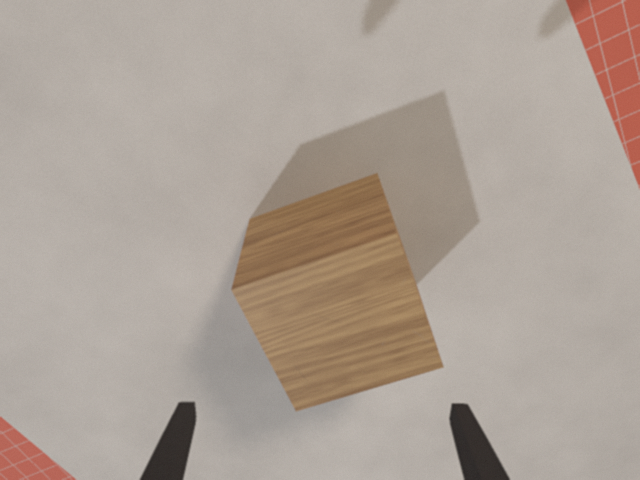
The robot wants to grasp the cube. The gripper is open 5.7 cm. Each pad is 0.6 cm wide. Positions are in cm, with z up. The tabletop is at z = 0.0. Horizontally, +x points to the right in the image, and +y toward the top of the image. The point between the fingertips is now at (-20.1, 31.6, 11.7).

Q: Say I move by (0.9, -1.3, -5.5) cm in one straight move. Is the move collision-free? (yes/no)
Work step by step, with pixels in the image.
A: Path of the gripper's tip: (323, 409) to (347, 318)
Height above the table: 11.7 cm to 6.2 cm
Nothing is in the way.
Answer: yes
